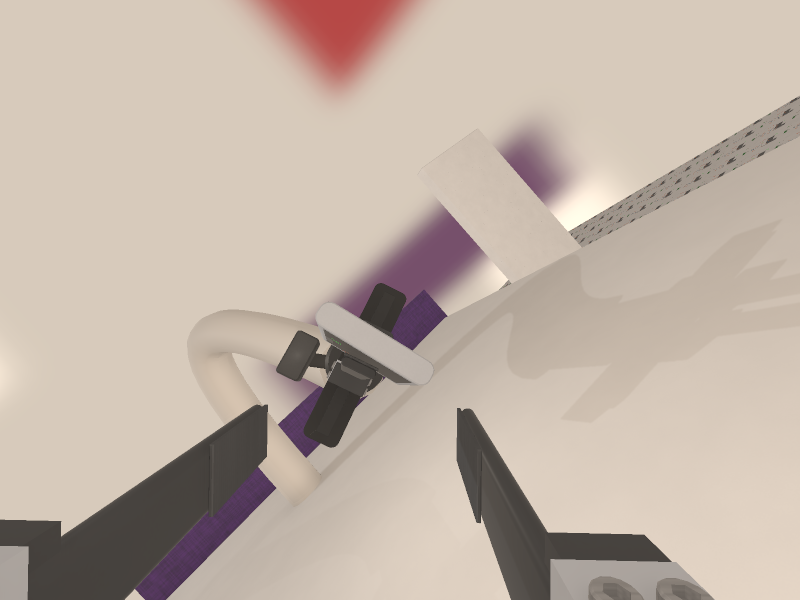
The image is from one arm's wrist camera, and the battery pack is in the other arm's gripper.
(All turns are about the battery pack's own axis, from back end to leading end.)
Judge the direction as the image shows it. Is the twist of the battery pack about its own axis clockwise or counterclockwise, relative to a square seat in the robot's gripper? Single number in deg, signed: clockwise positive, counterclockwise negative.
5
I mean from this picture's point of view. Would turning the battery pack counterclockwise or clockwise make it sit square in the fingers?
Counterclockwise
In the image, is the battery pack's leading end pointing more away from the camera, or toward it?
Toward
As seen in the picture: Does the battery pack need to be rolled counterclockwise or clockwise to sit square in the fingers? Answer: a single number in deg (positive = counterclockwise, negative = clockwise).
5
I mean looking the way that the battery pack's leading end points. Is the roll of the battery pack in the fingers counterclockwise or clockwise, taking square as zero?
Counterclockwise
